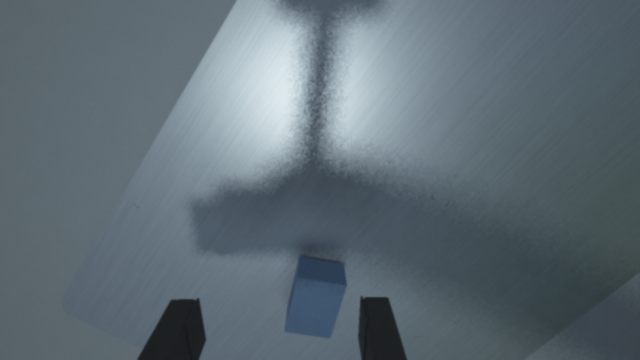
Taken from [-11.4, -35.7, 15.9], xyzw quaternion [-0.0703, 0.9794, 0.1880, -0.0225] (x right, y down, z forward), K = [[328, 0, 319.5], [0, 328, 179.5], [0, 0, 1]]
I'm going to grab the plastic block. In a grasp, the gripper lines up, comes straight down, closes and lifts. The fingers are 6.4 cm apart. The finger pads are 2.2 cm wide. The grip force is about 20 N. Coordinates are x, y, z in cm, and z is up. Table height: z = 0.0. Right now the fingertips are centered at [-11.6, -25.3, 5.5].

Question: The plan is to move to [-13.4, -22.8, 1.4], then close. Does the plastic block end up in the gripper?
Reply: Yes.
